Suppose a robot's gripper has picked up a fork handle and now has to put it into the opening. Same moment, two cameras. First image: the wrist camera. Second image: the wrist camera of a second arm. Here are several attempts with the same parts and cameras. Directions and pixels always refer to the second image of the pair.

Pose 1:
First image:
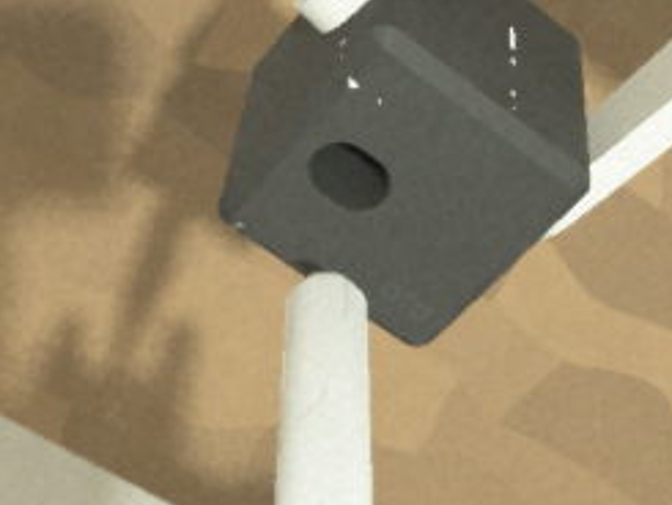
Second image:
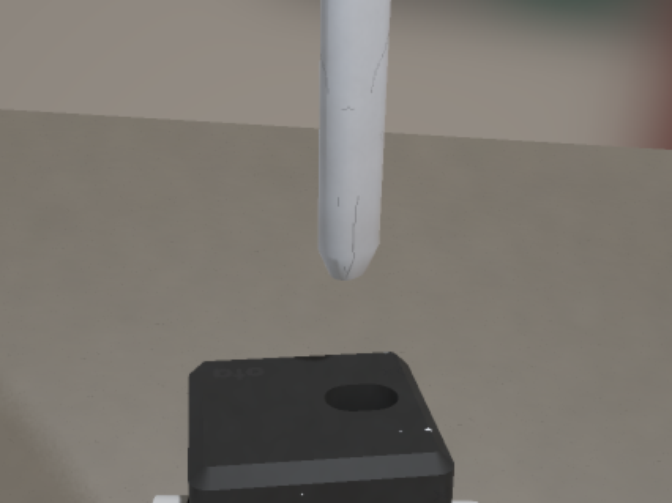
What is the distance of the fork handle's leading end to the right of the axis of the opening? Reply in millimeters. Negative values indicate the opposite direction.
-2

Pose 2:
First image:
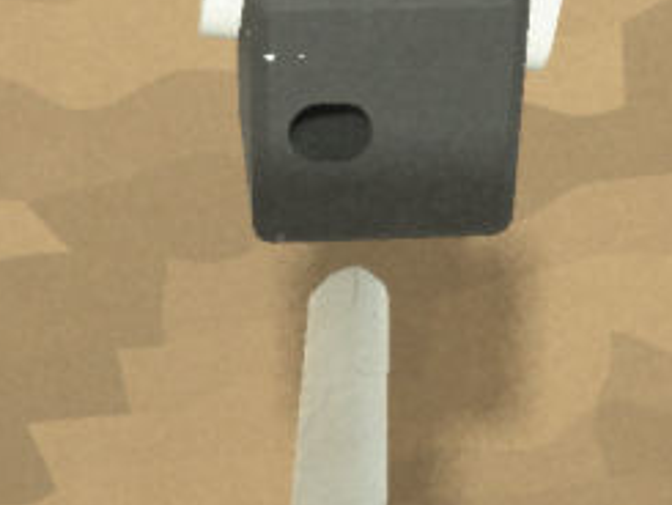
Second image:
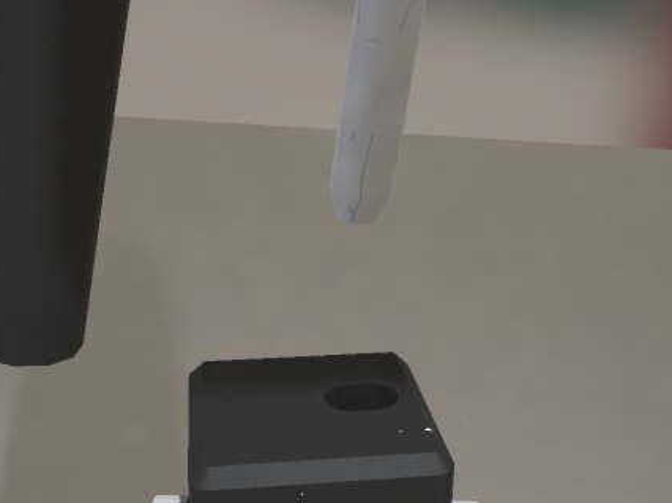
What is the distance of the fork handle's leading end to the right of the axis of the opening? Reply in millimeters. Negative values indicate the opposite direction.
-1

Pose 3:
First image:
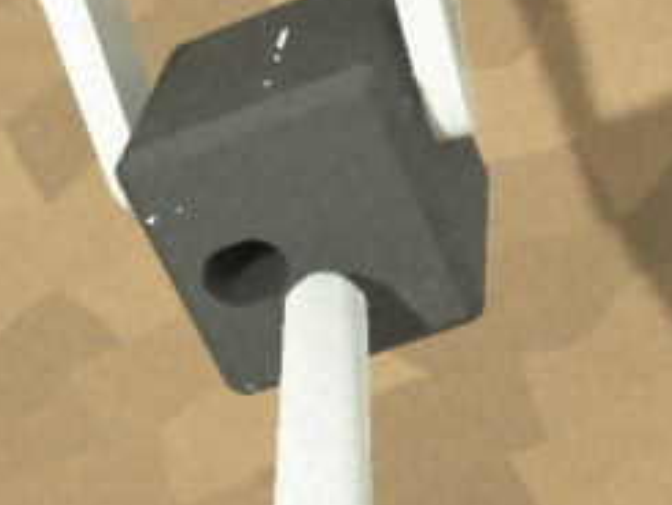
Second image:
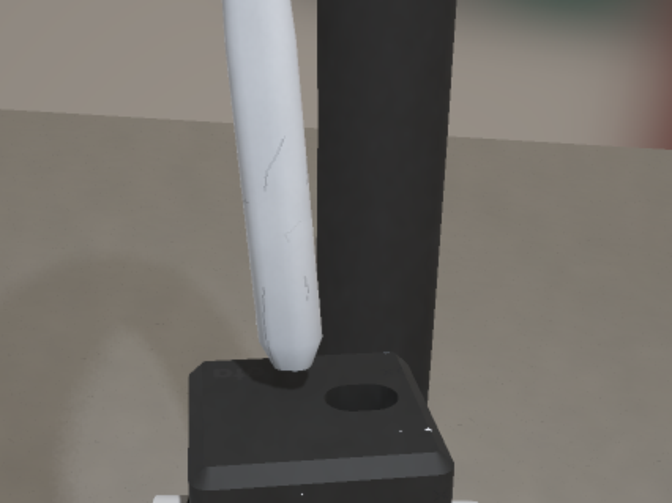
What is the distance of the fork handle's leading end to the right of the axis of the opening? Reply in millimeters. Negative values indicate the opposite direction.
-9
